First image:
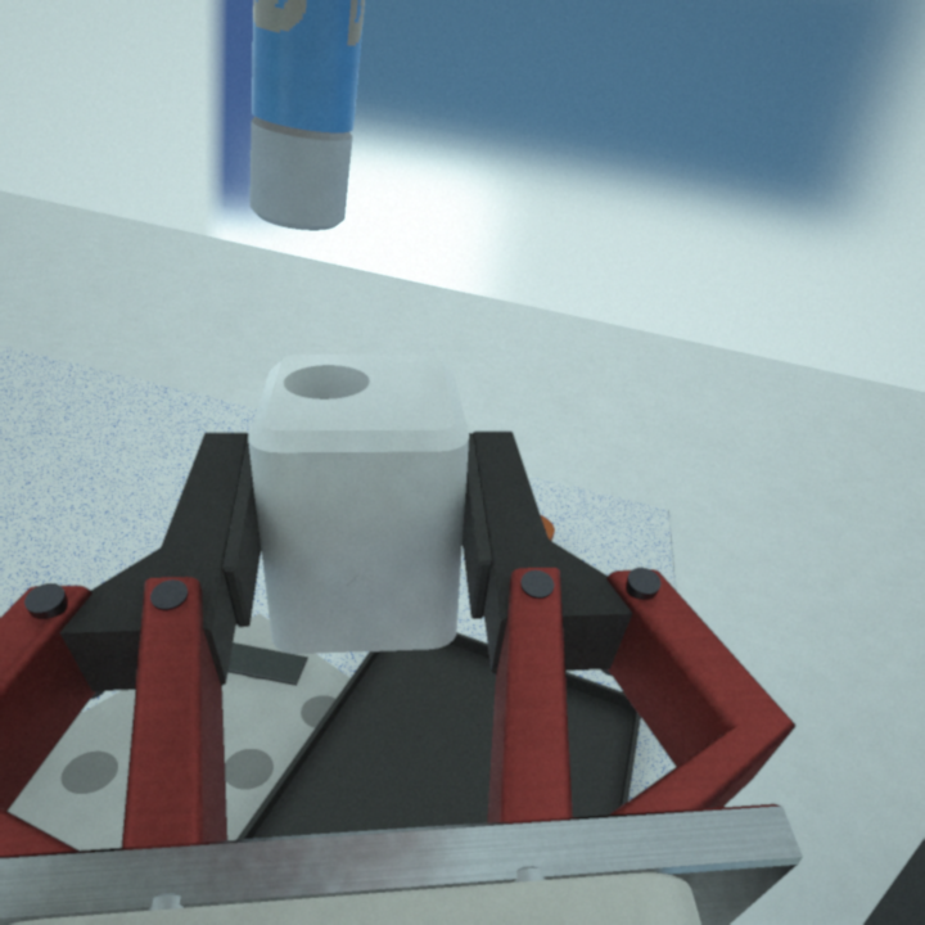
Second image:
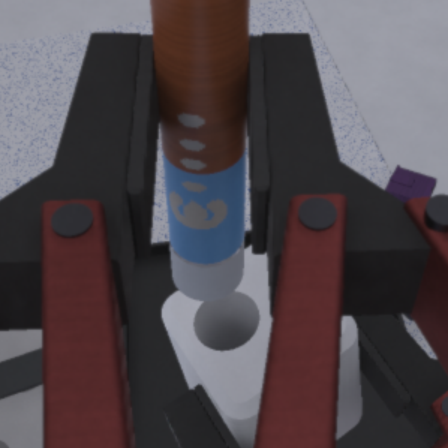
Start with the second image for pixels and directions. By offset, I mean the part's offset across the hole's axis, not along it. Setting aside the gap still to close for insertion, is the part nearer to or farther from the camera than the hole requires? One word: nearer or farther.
nearer
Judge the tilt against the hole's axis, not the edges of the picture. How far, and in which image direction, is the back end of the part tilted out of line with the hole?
8° to the right
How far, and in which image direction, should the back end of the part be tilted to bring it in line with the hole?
8° to the left
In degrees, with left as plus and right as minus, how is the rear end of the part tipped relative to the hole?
-8°
